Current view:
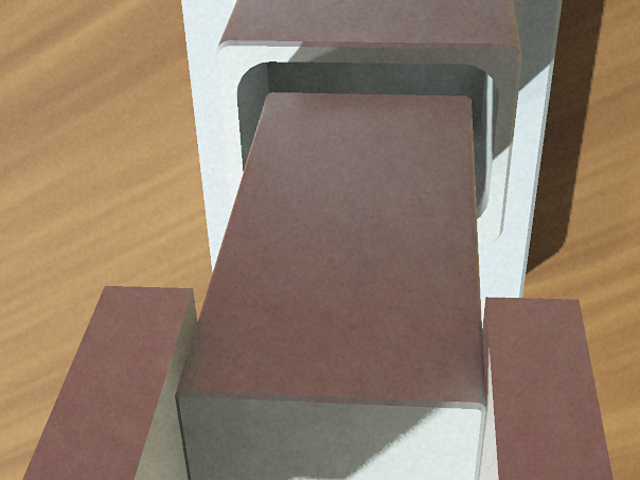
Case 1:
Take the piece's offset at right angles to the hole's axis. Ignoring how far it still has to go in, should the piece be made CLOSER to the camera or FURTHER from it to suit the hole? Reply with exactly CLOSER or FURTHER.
FURTHER
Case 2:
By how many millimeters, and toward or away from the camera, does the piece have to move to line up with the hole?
1.5 mm away from the camera.
